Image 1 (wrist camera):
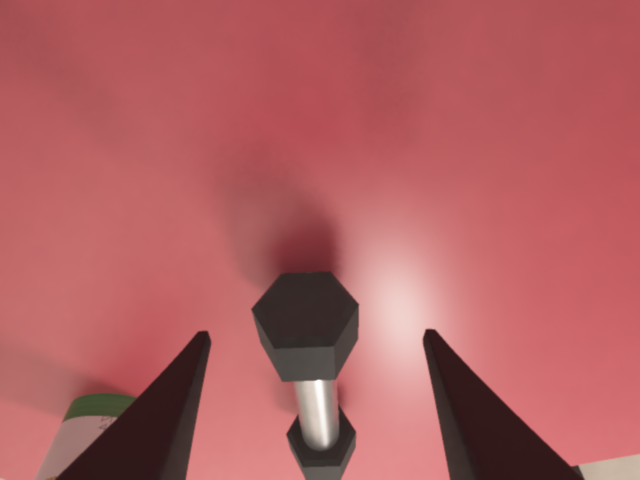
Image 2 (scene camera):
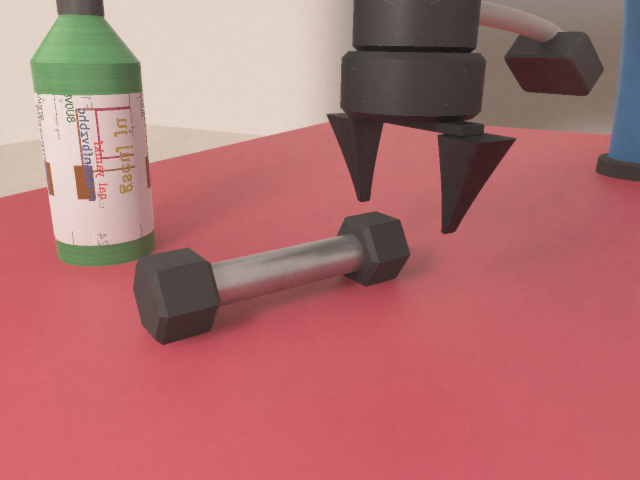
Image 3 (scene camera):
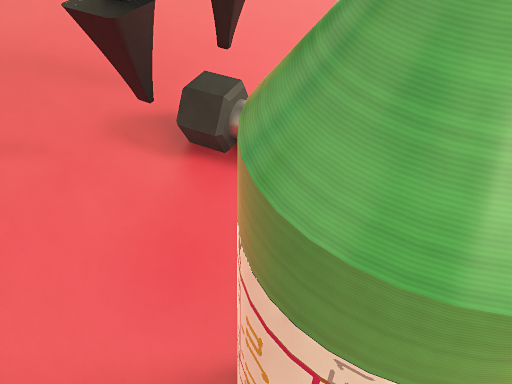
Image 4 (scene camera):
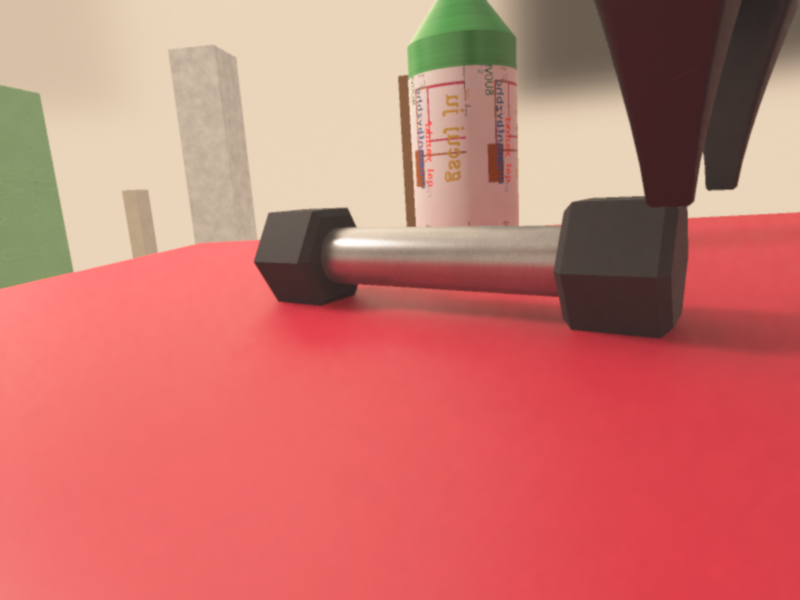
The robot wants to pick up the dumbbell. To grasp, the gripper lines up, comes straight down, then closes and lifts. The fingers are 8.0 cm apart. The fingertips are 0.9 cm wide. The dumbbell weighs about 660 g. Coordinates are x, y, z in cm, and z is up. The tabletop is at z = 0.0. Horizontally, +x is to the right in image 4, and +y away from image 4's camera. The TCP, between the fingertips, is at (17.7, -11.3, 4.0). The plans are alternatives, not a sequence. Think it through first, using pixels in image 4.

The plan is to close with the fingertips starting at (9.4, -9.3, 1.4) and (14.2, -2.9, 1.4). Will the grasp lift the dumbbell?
Open fingertips: (404, 293) and (512, 258)
Their height above the table: 1.4 cm
Way in: clear.
The fingers overlap it by 1.8 cm from their tips.
Width at the pads: 2.4 cm
Once gripped, the pads press on it head-on.
Weight: about 660 g
Center of mass: (440, 258), 0.8 cm horizontally from the middle of where it's gripped
The pads can hold that.
Answer: Yes.

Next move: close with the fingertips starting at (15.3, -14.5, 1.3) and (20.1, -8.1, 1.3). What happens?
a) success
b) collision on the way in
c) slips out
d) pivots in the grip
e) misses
Open fingertips: (665, 326) and (715, 270)
Their height above the table: 1.3 cm
Way in: clear.
The fingers overlap it by 2.1 cm from their tips.
They meet a corner or a slope.
That's too steep for friction to hold.
Answer: c

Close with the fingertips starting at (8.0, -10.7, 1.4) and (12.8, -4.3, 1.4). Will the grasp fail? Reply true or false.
Open fingertips: (358, 304) and (485, 264)
Their height above the table: 1.4 cm
Way in: clear.
The fingers overlap it by 1.8 cm from their tips.
Width at the pads: 2.4 cm
Once gripped, the pads press on it head-on.
Weight: about 660 g
Center of mass: (440, 258), 0.5 cm horizontally from the middle of where it's gripped
The pads can hold that.
Answer: false
